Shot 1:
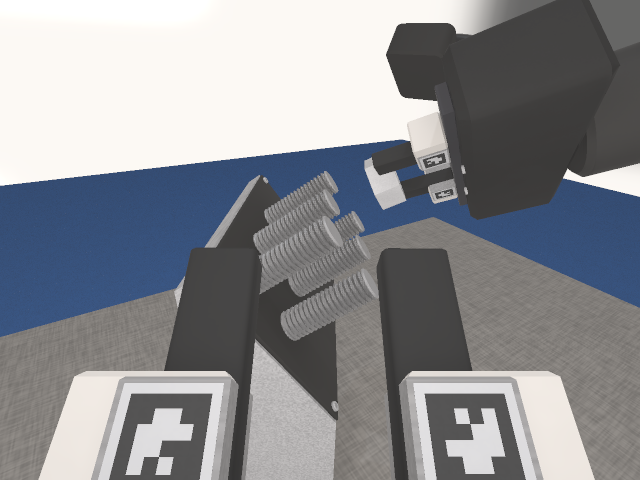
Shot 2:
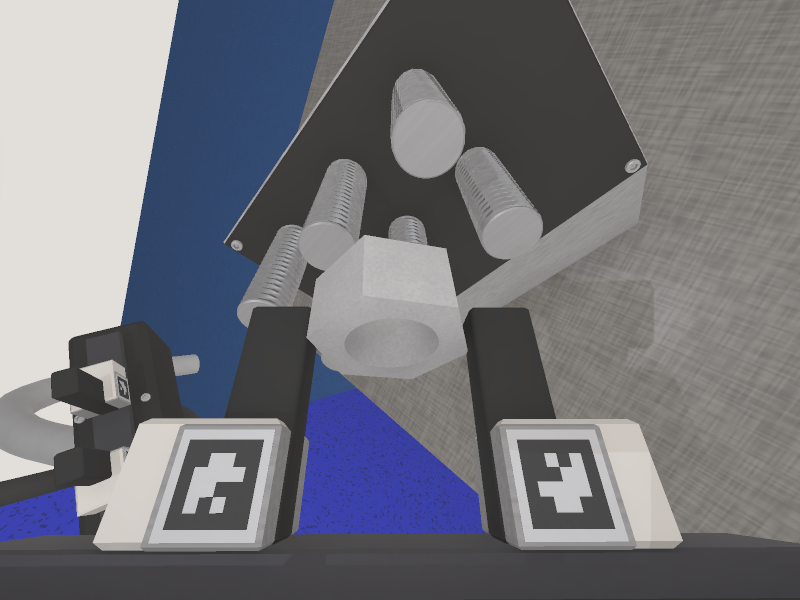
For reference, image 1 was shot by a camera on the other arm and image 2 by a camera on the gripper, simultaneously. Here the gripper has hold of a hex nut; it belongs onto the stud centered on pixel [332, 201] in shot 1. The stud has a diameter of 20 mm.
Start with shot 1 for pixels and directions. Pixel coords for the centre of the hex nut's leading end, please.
(373, 185)

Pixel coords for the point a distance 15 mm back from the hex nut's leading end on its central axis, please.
(393, 176)

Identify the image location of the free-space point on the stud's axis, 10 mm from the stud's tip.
(345, 193)

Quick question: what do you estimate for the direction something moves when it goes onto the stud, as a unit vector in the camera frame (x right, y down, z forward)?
[-0.83, 0.49, 0.26]

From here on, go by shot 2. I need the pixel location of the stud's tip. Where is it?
(327, 249)

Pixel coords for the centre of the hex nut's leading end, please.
(389, 288)

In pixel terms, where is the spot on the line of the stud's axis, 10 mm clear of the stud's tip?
(322, 267)

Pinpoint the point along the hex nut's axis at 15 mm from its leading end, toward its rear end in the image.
(391, 338)

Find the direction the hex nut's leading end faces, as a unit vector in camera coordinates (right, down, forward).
[-0.04, -0.78, 0.63]

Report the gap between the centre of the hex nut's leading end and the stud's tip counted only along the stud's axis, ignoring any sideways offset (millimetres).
26.5 mm

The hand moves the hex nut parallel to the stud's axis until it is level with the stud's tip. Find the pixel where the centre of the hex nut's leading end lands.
(390, 234)

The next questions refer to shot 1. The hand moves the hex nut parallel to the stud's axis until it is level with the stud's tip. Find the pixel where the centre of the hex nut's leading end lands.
(341, 205)

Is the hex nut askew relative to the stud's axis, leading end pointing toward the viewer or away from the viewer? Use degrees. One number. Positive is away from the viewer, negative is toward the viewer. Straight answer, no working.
+3

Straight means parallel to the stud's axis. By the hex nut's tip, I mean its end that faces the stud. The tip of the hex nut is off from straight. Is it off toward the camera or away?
away

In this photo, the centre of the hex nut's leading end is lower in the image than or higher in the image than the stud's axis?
Lower

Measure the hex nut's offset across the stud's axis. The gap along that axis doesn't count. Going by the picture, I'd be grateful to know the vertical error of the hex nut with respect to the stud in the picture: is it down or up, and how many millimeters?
Down, 5.2 mm

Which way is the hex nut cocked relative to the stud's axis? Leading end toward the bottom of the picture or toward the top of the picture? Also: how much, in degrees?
Up, 9 degrees

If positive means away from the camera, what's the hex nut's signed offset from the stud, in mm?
+20.9 mm

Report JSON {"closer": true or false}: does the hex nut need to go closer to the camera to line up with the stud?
{"closer": true}

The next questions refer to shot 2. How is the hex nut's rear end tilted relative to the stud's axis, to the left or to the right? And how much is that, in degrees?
Right, 4 degrees

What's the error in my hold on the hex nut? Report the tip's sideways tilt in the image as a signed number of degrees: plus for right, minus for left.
-4°
